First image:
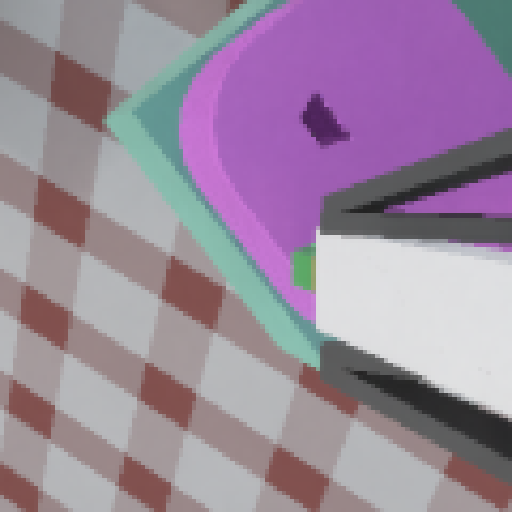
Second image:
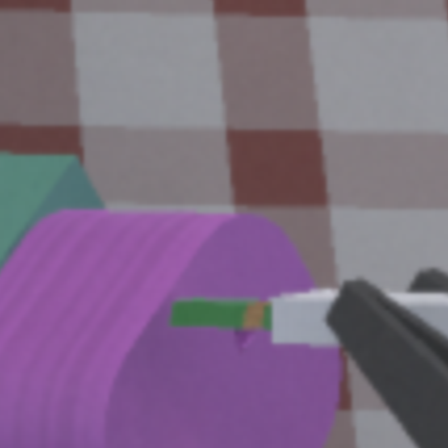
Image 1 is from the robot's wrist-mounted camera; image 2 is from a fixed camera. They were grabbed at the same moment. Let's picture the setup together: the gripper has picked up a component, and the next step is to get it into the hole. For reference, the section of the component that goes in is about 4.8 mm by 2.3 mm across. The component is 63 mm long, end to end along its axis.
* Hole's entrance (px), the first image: (322, 123)
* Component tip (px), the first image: (303, 268)
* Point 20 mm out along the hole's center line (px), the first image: (378, 117)
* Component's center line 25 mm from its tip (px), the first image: (374, 289)
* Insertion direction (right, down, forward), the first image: [-0.13, -0.01, 0.99]
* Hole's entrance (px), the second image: (247, 323)
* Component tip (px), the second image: (183, 311)
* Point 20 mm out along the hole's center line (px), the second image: (417, 330)
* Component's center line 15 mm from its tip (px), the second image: (311, 316)
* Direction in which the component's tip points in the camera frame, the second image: [-0.74, 0.00, 0.67]
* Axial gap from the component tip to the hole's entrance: 2.9 mm
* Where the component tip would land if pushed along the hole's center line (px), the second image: (159, 310)
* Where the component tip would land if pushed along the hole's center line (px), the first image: (296, 266)

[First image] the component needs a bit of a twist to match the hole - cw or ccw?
ccw

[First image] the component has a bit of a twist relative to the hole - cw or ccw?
cw

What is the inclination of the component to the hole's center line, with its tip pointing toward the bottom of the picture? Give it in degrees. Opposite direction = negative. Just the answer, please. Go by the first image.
0

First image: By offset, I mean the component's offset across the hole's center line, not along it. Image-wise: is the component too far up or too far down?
Too far down

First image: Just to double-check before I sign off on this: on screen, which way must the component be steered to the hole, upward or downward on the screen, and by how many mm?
Upward, 13.7 mm

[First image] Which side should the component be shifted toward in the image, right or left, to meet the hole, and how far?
Right, 2.5 mm

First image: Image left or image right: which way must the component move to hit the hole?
Image right

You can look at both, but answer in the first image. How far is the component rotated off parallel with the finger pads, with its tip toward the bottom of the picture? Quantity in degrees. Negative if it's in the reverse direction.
0

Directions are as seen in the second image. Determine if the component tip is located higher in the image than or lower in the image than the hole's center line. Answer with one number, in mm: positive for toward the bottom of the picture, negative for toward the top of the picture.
-0.9

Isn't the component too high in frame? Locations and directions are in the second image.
Yes
